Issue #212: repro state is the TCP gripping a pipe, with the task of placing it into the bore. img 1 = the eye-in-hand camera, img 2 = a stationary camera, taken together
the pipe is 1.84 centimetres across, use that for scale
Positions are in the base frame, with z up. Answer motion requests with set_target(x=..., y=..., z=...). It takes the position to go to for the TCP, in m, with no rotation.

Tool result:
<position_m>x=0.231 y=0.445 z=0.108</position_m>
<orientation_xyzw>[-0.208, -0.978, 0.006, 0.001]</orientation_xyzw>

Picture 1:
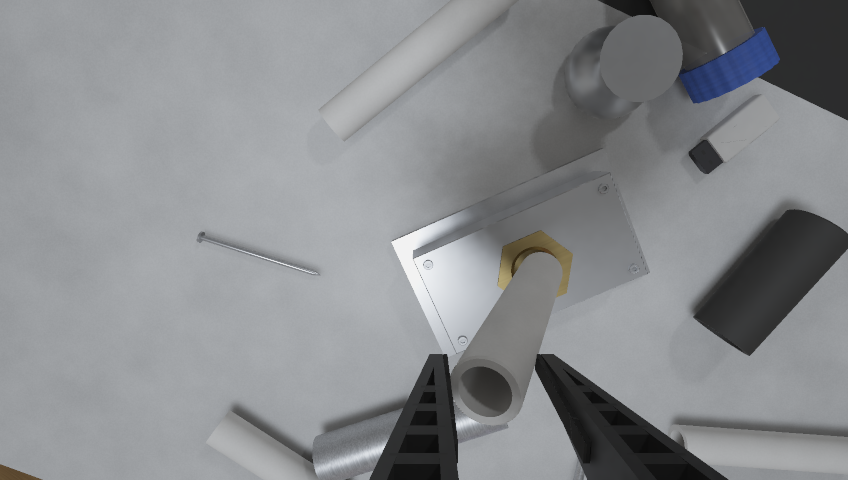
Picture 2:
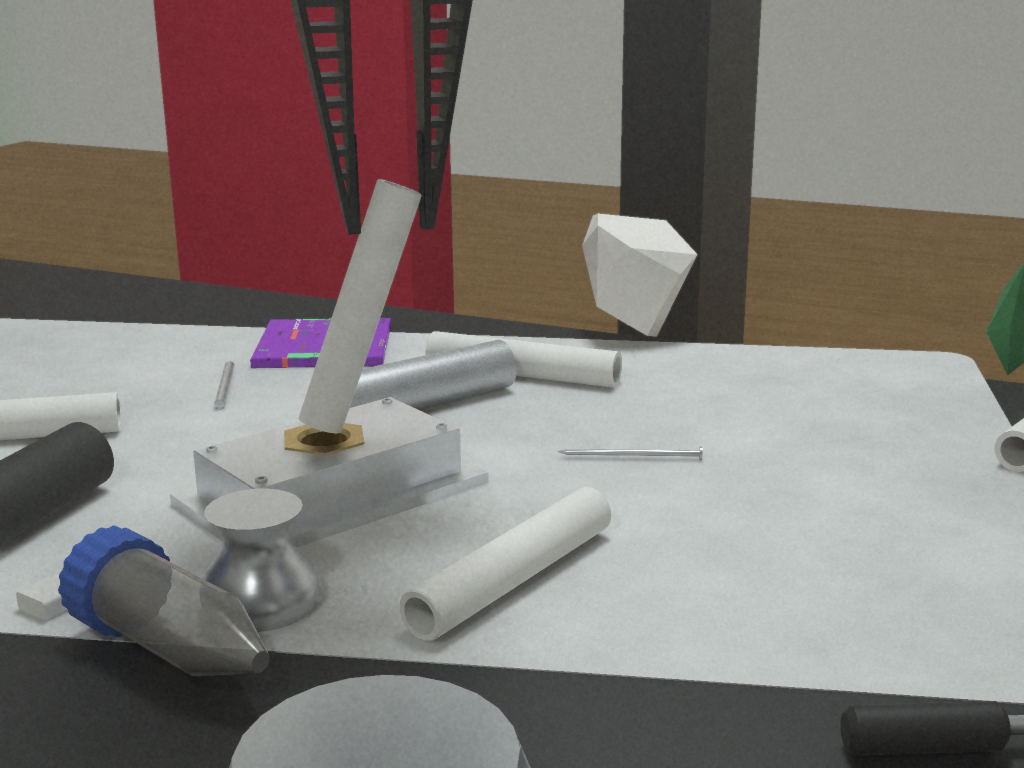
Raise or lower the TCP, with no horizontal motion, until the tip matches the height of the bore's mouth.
set_target(x=0.231, y=0.445, z=0.103)
